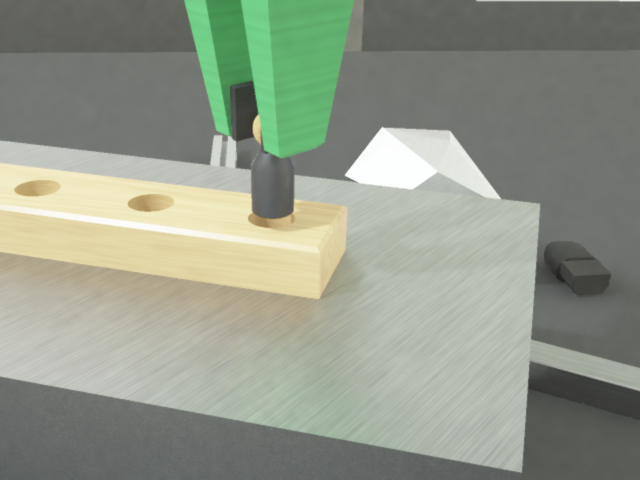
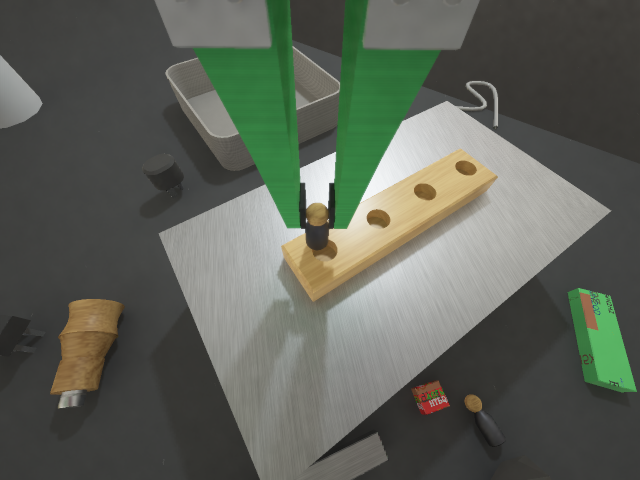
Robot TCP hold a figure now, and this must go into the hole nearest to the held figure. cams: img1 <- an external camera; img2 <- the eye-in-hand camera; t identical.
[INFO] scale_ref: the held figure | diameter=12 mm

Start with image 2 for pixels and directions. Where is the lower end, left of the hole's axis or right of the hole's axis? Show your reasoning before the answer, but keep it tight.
Lower end at (317, 240), hole at (324, 249)
Gap along the axis ≈ 4.5 mm
Pushed straight in, it lands at (317, 244)
Its miss has a component of 7.9 px left
Scale that way ≈ 1.83 px/mm
Offset = 7.9 / 1.83 = 4.3 mm
=> left

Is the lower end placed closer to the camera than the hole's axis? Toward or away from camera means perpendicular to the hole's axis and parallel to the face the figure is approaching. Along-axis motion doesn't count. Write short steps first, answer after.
Image 2: lower end at (317, 240), hole at (324, 249)
Image 1: lower end at (272, 211), hole at (271, 218)
Let g be the gap along the axis, d the offset away from image 2's camera, and s the offset to the right in image 2
s ≈ -4.3 mm
In image 2 it looks 4.6 mm out along the axis: 0.47 g + 0.88 d + 0.03 s = 4.6
In image 1 it looks 2.0 mm out along the axis: 0.92 g - 0.25 d + 0.32 s = 2.0
Solving: g = 4.5 mm, d = 3.0 mm
=> no

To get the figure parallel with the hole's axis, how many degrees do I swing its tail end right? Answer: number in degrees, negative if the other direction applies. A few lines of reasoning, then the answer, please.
Lower end at (317, 240)
20 mm back along its center line: (317, 219)
If it were straight, that would be at (317, 219)
The difference has a component of 0.2 px right
At about 2.13 px/mm, that's 0.2 / 2.13 = 0.1 mm
Its tail end leans asin(0.1 / 20) = 0° that way
=> 0
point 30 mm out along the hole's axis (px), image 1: (271, 118)
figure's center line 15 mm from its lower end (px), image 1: (272, 160)
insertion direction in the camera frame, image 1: [-0.03, 0.90, 0.43]
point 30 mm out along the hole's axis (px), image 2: (326, 218)
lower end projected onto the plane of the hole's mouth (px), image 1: (272, 225)
